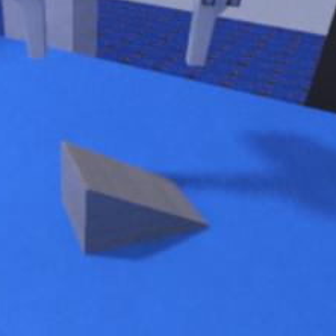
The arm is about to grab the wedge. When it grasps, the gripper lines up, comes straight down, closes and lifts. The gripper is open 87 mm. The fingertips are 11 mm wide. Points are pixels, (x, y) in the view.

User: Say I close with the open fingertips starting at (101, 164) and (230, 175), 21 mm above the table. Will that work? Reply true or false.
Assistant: false
